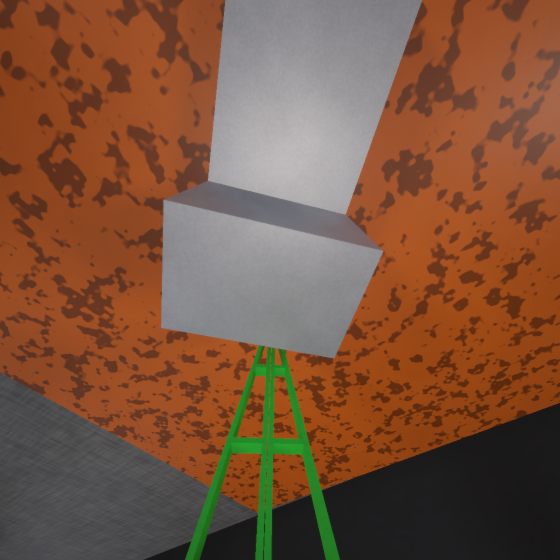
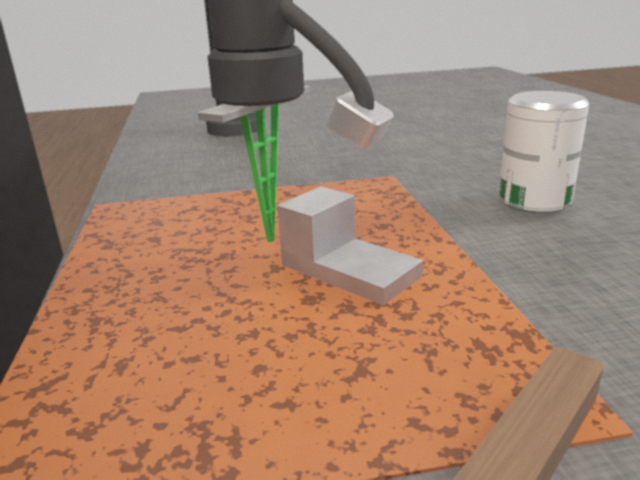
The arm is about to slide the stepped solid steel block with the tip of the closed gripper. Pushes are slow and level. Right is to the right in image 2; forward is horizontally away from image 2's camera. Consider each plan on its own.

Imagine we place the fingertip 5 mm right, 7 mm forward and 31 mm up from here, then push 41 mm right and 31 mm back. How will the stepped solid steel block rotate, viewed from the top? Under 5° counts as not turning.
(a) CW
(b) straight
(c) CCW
b

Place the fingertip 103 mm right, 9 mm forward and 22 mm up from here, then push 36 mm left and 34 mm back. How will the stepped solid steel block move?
It slides along with almost no turn.

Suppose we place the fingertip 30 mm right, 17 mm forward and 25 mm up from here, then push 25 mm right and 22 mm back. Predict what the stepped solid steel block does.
It slides, and turns clockwise by about 10° (seen from above).

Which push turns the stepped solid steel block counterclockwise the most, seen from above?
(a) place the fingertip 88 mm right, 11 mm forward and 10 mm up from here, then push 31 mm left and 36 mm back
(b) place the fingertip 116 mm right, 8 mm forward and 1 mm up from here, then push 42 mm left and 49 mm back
(a)

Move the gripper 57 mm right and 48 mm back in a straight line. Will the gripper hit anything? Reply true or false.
true

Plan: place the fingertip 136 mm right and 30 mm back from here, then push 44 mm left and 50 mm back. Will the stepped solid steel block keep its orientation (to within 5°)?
No.

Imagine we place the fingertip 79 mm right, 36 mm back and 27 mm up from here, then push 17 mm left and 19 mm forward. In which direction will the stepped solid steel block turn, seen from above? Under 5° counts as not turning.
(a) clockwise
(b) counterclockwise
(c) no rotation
b

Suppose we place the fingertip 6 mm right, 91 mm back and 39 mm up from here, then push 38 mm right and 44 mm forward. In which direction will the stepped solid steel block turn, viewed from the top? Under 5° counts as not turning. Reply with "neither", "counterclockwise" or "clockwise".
neither

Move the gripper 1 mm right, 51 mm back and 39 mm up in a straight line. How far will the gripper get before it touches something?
All the way

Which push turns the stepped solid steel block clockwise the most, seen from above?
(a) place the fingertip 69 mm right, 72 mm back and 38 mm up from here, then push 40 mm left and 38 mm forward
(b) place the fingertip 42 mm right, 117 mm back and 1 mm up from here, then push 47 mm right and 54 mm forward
(a)

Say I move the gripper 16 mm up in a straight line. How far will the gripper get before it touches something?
All the way
